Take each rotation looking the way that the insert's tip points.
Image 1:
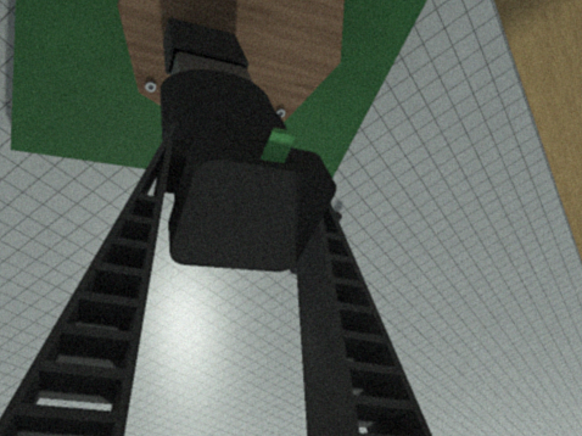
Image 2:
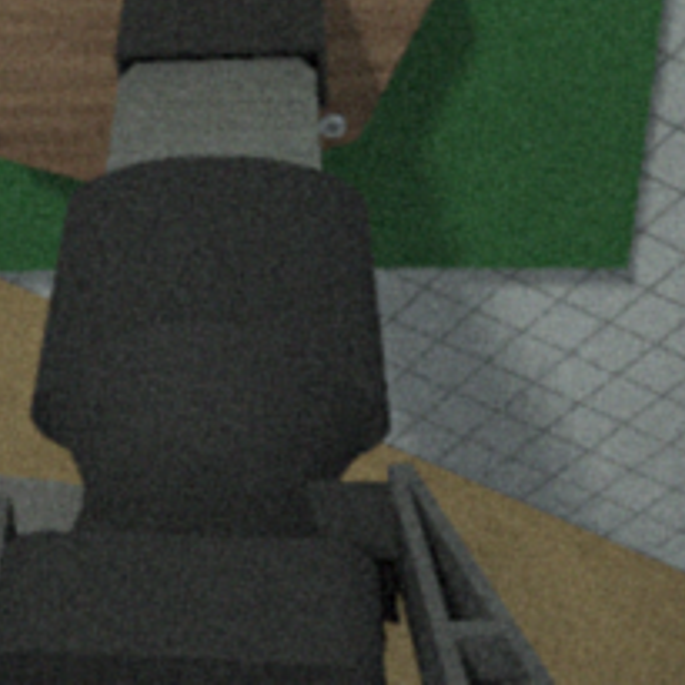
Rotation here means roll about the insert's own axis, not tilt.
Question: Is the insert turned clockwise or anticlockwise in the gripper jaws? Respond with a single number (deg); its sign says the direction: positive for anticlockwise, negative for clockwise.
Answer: 1

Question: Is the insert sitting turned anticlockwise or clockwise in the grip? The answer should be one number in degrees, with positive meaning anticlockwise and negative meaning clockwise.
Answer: 1
